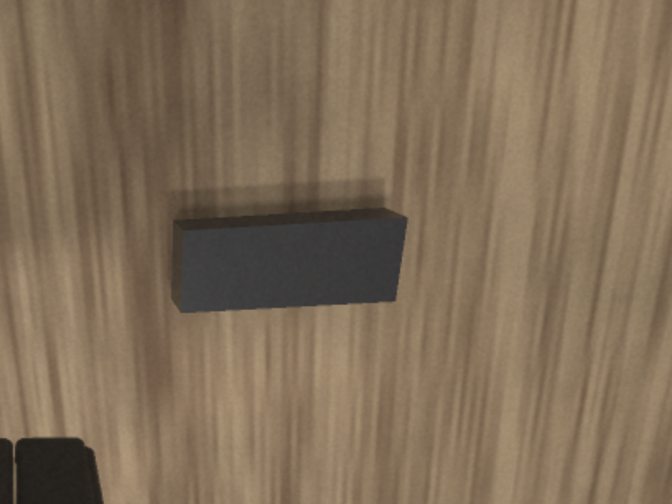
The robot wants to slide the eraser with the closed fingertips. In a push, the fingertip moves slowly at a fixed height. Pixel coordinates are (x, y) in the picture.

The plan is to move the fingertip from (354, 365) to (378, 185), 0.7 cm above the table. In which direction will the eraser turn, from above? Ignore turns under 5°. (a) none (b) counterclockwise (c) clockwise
b
